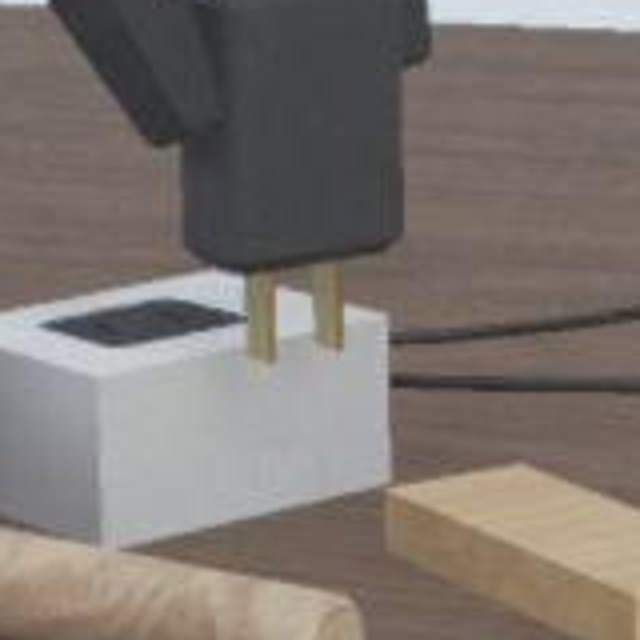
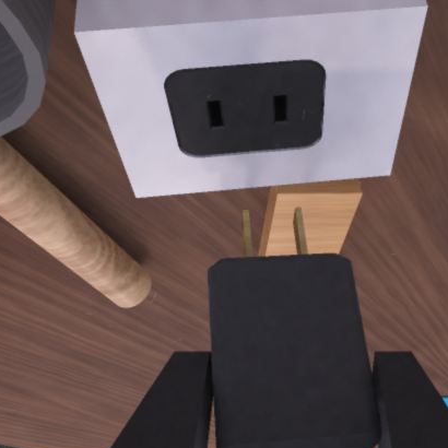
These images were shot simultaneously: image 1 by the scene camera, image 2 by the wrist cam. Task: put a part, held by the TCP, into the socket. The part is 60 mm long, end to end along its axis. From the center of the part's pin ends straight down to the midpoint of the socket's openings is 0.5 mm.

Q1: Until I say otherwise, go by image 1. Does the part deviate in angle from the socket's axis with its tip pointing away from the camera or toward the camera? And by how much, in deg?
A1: 0 deg
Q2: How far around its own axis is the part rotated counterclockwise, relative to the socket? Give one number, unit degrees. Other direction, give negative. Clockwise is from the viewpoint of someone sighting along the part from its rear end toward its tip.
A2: -5
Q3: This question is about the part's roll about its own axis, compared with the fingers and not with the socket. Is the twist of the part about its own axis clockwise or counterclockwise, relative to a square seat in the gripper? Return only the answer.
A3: clockwise
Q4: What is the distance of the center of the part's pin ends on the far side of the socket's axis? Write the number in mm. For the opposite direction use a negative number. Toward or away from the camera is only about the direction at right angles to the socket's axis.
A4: -25.1
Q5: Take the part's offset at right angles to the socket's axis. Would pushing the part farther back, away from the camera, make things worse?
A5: No
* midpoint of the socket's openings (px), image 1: (143, 322)
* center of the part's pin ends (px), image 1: (295, 354)
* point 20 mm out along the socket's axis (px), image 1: (139, 202)
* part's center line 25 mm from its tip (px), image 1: (292, 197)
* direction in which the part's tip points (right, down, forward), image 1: [0.05, 0.98, 0.20]
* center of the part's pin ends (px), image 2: (271, 215)
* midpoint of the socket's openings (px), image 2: (248, 112)
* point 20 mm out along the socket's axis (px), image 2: (257, 195)
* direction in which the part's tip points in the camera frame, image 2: [-0.11, -0.87, 0.48]
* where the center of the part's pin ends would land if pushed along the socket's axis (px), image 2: (270, 213)
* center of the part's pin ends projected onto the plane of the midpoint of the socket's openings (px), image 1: (295, 356)
